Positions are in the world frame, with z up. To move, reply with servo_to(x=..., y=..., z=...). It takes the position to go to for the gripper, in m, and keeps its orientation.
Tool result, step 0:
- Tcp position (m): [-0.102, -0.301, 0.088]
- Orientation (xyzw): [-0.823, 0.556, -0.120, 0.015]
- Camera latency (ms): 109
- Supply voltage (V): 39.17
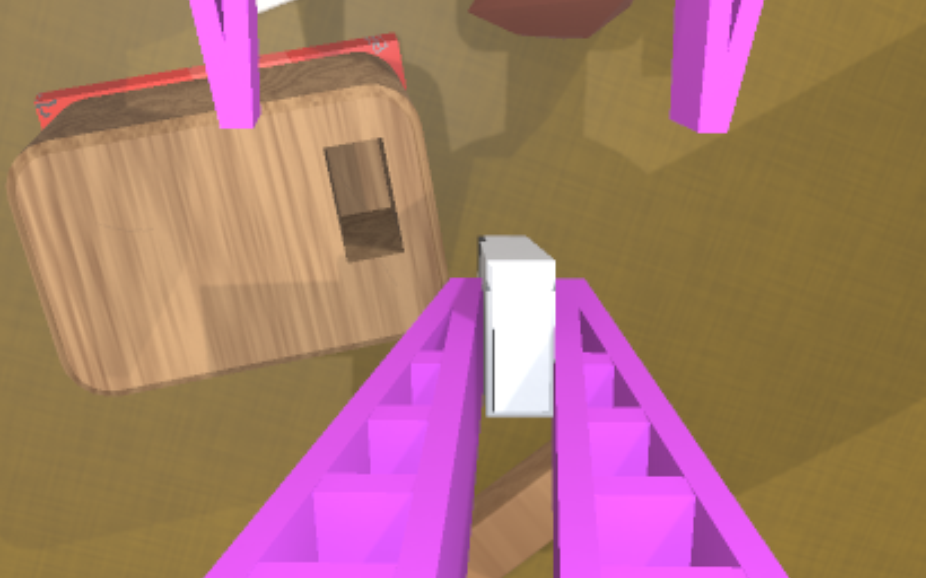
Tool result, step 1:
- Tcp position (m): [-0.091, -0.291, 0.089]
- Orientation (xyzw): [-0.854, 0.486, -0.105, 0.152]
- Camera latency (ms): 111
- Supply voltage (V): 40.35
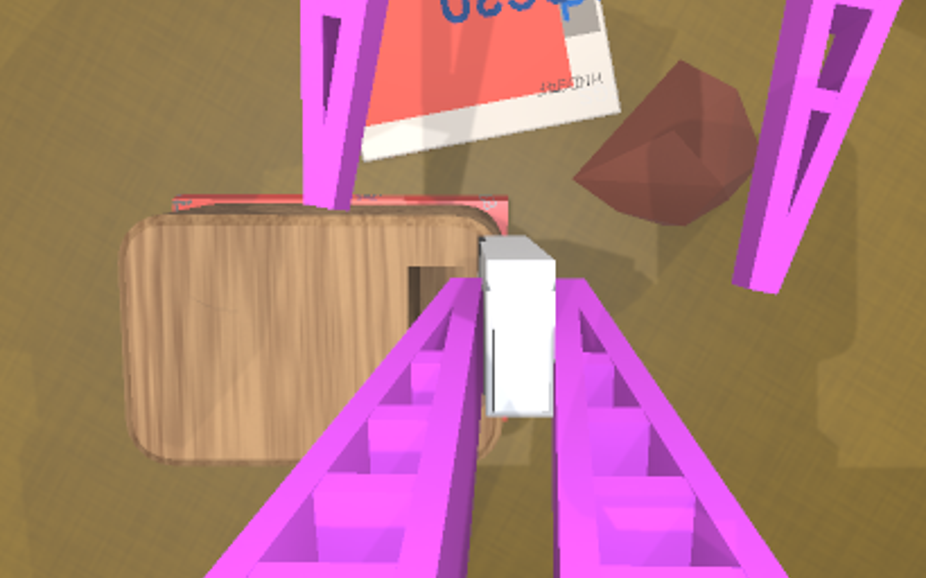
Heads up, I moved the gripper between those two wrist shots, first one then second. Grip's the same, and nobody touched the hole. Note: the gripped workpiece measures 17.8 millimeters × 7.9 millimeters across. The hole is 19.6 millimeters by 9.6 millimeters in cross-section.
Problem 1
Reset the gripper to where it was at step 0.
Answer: servo_to(x=-0.102, y=-0.301, z=0.088)
